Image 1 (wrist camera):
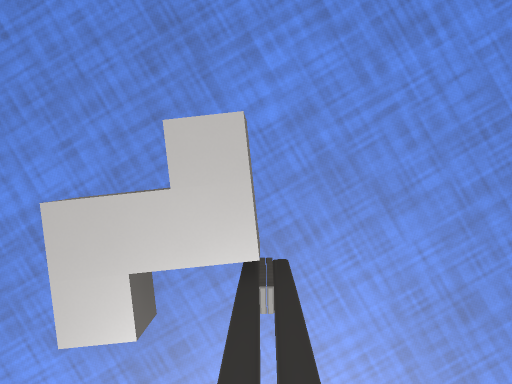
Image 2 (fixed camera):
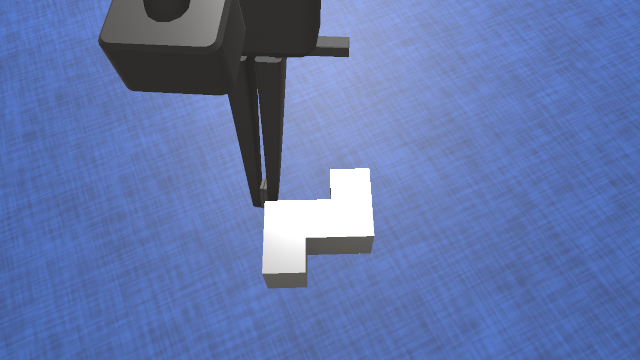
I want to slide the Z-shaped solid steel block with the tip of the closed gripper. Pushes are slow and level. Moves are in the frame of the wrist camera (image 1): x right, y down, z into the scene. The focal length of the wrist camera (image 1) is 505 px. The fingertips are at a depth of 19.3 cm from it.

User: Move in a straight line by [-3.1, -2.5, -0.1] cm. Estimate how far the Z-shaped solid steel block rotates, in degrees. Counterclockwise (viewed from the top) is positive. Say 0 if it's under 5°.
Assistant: 32
